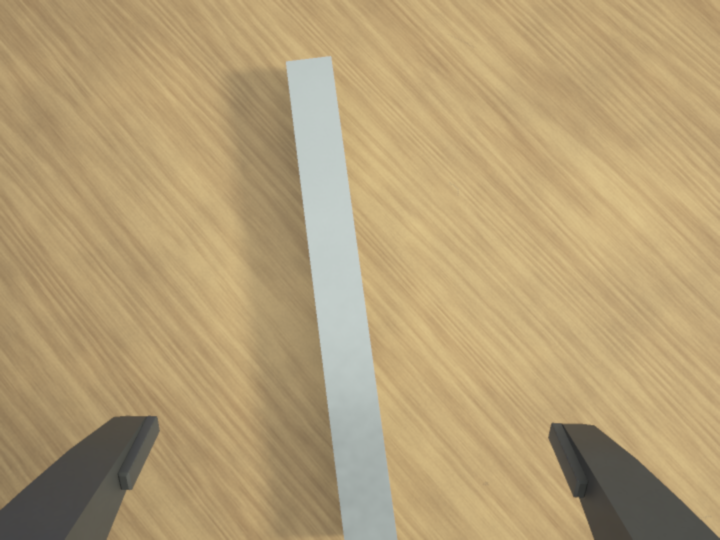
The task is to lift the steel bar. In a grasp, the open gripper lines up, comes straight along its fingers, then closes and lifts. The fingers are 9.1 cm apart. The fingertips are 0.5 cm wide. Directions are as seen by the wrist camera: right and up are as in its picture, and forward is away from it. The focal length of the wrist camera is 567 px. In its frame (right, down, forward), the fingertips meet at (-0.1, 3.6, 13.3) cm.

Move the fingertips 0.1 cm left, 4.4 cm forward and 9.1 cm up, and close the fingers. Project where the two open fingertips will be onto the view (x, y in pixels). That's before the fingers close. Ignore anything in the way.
(206, 92) and (499, 98)

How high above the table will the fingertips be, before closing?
4.3 cm

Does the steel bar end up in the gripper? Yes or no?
No

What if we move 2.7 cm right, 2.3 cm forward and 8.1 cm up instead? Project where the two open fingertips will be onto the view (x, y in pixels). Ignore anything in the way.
(288, 105) and (620, 112)

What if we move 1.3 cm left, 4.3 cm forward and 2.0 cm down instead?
(165, 450) and (459, 455)

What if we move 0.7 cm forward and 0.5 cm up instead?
(169, 396) and (539, 403)
